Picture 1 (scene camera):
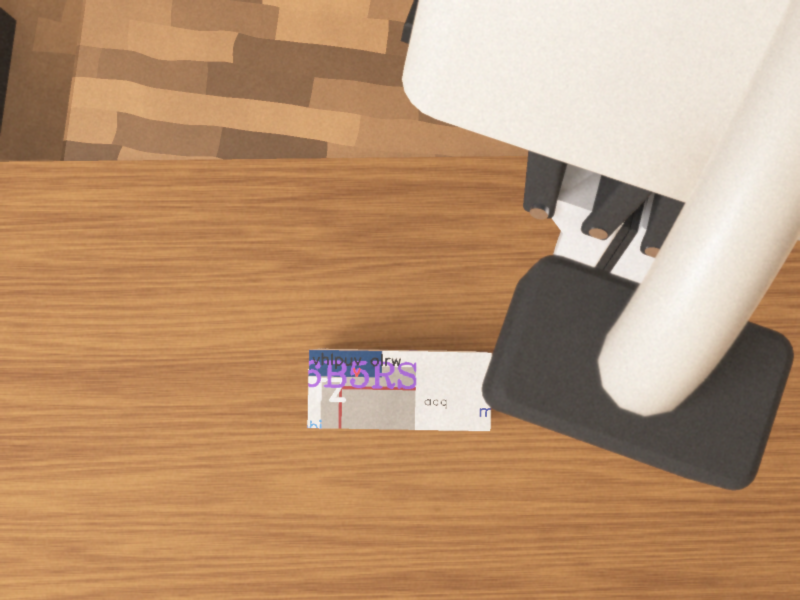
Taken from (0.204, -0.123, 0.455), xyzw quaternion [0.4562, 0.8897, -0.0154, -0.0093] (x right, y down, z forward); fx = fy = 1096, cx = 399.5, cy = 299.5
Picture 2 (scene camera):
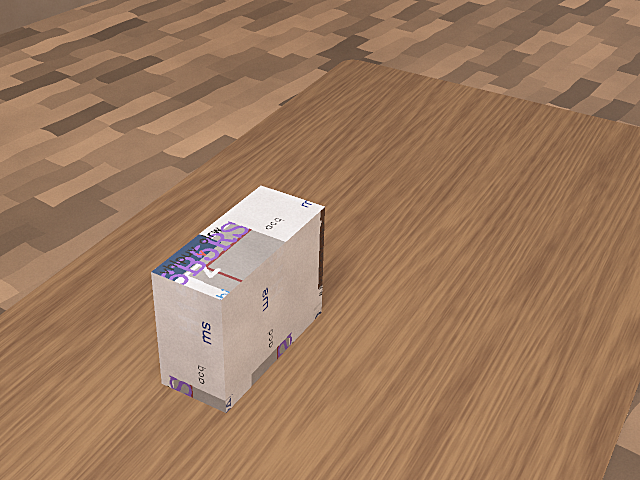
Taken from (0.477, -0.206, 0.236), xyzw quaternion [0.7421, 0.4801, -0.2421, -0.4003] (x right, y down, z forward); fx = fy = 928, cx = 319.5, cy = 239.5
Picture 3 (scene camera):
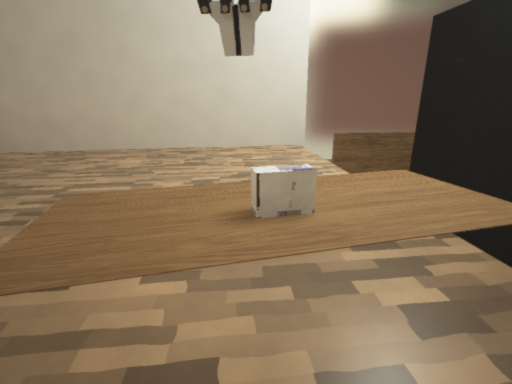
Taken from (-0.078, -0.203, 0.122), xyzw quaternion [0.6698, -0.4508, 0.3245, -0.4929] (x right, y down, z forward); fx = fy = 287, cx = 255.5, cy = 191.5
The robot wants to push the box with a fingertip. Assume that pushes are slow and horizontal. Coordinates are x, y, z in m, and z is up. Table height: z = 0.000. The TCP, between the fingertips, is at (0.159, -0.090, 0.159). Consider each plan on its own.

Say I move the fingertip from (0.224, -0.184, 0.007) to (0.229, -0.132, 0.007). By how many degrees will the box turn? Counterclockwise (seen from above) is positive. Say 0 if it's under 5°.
21

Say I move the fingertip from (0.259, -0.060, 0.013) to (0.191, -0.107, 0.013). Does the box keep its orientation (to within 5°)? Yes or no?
No
